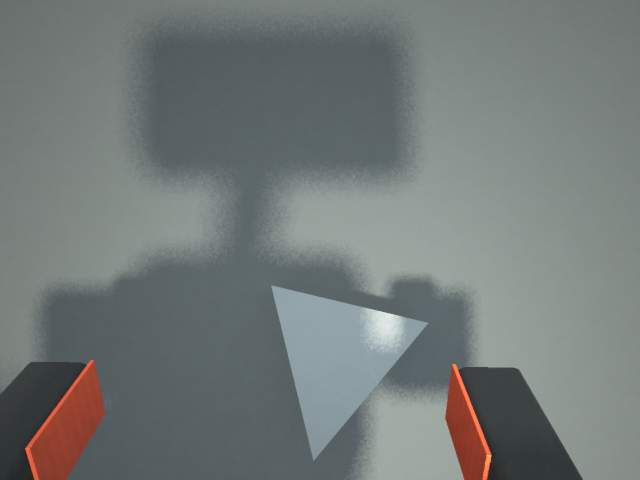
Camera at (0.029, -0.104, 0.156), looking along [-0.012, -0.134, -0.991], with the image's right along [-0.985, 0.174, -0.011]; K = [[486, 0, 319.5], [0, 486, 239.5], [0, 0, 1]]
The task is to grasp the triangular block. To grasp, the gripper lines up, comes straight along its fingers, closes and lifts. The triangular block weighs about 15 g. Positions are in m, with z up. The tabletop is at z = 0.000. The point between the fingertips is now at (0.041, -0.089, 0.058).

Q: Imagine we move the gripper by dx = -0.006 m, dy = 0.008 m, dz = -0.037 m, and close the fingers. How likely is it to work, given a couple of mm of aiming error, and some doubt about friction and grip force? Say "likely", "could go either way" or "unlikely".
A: unlikely

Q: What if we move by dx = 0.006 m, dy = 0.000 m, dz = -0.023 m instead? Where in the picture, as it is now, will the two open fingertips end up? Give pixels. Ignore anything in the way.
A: (116, 376) and (398, 379)

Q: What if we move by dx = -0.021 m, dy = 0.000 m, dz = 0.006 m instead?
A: (195, 372) and (567, 377)

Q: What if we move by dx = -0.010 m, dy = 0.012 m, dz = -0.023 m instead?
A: (189, 414) and (474, 418)
